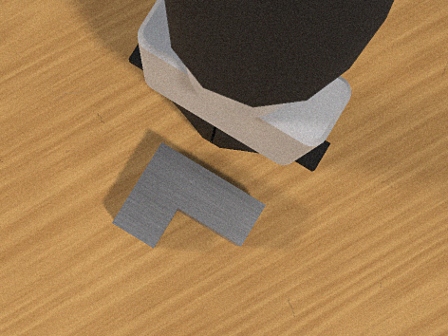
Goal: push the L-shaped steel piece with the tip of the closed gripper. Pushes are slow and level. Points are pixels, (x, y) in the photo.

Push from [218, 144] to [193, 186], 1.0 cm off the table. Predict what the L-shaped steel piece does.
It slides along with almost no turn.

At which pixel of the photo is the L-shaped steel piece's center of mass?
[185, 201]

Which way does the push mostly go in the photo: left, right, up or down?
down
